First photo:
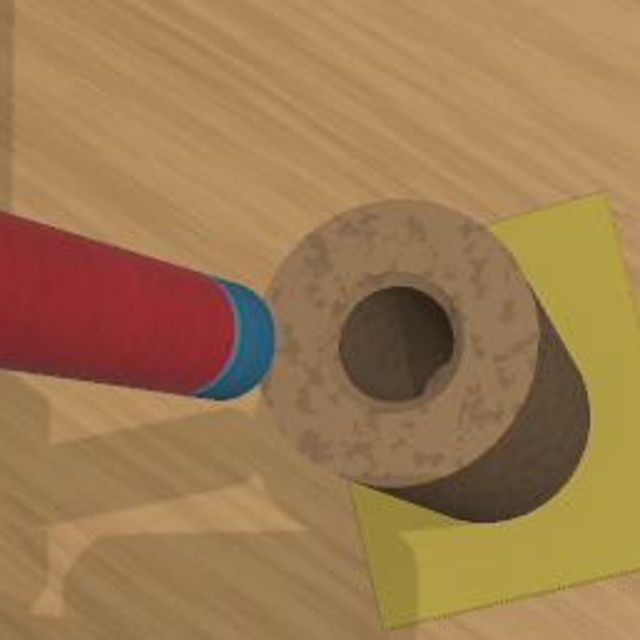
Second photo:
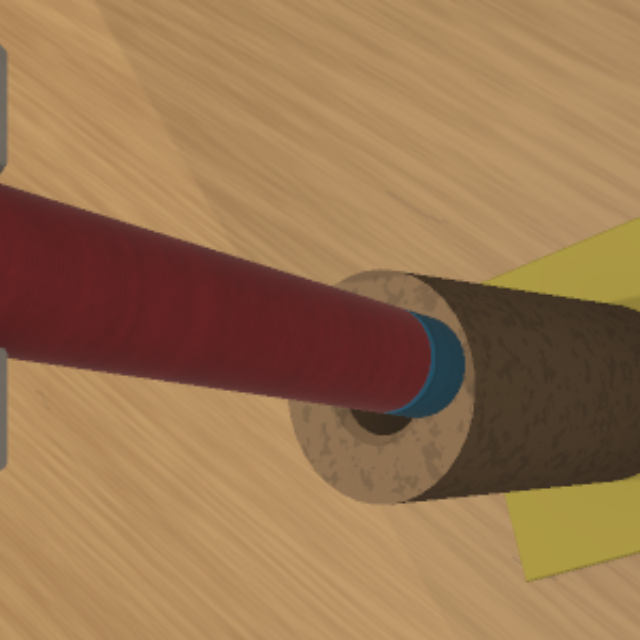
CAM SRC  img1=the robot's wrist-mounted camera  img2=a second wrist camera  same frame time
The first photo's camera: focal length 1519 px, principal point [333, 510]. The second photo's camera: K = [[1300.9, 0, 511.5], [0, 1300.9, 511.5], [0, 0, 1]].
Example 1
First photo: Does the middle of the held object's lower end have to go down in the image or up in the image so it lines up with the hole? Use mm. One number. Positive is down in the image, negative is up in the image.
-1.1
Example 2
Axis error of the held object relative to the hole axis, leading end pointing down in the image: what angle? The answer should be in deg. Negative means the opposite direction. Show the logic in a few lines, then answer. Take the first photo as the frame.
Leading end at [226, 342]
30 mm back along its center line: [39, 300]
If it were straight, that would be at [95, 269]
The difference has a component of 26.0 px down in the image
At about 13.7 px/mm, that's 26.0 / 13.7 = 1.9 mm
Its tail end leans asin(1.9 / 30) = 4° that way, so its leading end points up in the image
Answer: -4
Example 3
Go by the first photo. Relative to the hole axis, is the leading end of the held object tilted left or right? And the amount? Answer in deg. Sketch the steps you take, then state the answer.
Leading end at [226, 342]
30 mm back along its center line: [39, 300]
If it were straight, that would be at [95, 269]
The difference has a component of 58.0 px left
At about 12.87 px/mm, that's 58.0 / 12.87 = 4.5 mm
Its tail end leans asin(4.5 / 30) = 9° that way, so its leading end points right
Answer: 9° right
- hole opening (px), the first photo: [393, 342]
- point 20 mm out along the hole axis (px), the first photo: [342, 299]
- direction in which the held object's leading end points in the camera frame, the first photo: [0.39, 0.00, 0.92]
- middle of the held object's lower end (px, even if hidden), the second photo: [423, 367]
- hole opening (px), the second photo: [376, 388]
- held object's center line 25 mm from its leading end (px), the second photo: [295, 339]
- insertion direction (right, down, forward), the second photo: [0.52, -0.07, 0.85]
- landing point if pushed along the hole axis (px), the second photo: [472, 370]
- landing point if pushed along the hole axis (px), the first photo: [257, 359]
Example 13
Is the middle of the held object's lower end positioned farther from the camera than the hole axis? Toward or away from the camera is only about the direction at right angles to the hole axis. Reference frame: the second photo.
no
